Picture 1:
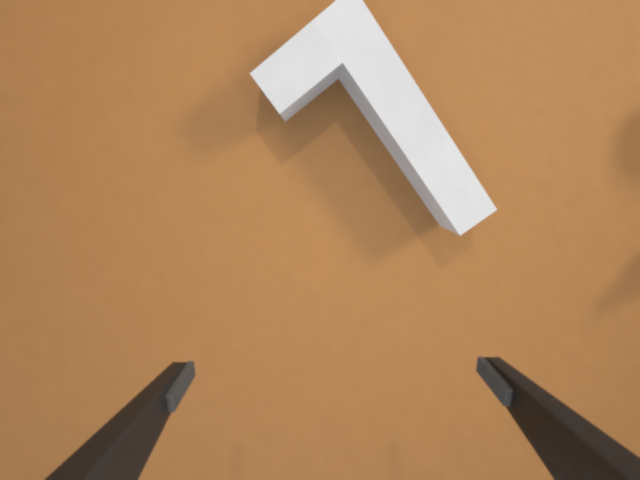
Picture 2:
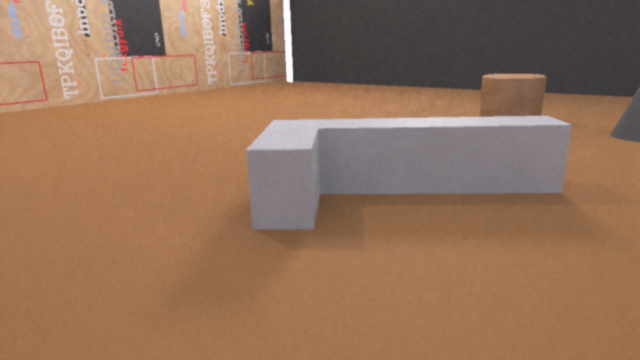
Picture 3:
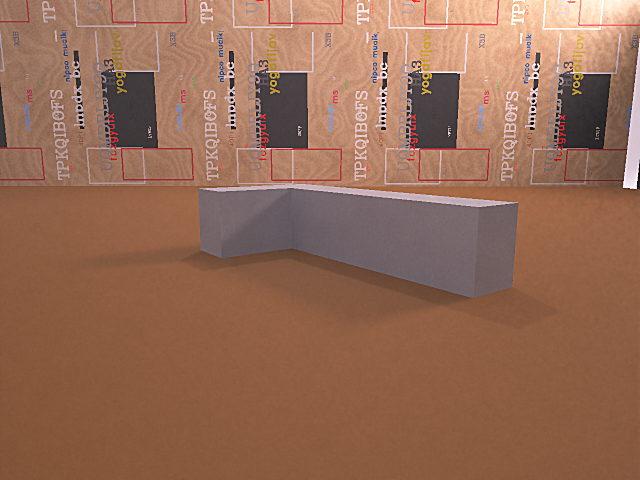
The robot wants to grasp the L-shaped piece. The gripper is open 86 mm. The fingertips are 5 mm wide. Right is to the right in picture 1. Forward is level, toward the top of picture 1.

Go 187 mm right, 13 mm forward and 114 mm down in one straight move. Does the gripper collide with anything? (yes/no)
yes
